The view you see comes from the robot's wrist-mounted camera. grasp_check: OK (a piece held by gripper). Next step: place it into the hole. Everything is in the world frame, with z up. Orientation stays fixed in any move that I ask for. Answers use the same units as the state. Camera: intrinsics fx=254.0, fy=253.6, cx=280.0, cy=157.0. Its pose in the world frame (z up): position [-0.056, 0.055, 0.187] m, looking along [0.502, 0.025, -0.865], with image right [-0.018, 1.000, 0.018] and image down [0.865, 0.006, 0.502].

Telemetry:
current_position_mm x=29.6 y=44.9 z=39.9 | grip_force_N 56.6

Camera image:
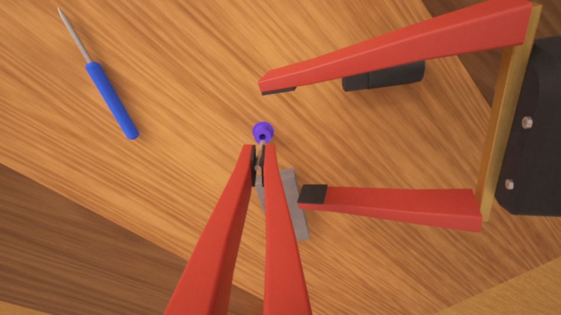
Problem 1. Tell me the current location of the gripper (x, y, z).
x=29.6 y=44.9 z=39.9
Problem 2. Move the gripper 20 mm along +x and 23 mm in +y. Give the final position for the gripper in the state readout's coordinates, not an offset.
x=49.6 y=67.9 z=39.9
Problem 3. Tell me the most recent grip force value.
56.6 N
